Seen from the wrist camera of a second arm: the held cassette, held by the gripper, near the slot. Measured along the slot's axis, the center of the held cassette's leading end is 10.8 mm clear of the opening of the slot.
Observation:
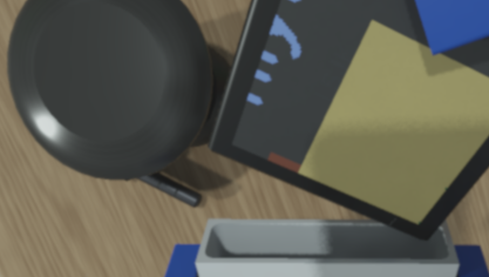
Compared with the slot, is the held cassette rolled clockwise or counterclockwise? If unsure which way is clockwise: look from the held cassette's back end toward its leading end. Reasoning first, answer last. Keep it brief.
Across its leading end, its midline runs from (217, 143) to (420, 230)
Matched to the slot, that would run from (213, 151) to (419, 221)
So it's rolled about 7° clockwise
So: Clockwise
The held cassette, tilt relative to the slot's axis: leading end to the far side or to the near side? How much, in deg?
Far side, 1 degree
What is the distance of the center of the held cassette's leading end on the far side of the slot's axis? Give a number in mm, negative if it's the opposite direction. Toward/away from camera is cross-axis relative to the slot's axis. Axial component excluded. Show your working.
Leading end at (322, 188), slot at (326, 240)
Gap along the axis ≈ 10.8 mm
Pushed straight in, it lands at (322, 221)
Its miss has a component of 18.3 px to the far side
Scale that way ≈ 2.75 px/mm
Offset = 18.3 / 2.75 = 6.7 mm
So: 6.7
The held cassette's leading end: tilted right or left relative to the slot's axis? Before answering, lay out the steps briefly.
Leading end at (322, 188)
30 mm back along its center line: (382, 79)
If it were straight, that would be at (321, 66)
The difference has a component of 60.7 px right
At about 5.1 px/mm, that's 60.7 / 5.1 = 11.9 mm
Its back end leans asin(11.9 / 30) = 23° that way, so its leading end points left
So: Left
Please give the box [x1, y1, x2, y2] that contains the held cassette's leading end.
[212, 135, 420, 240]
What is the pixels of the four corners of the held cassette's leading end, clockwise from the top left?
(222, 135), (419, 220), (420, 240), (212, 152)
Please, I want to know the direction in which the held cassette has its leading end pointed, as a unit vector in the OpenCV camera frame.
[-0.38, 0.68, 0.63]
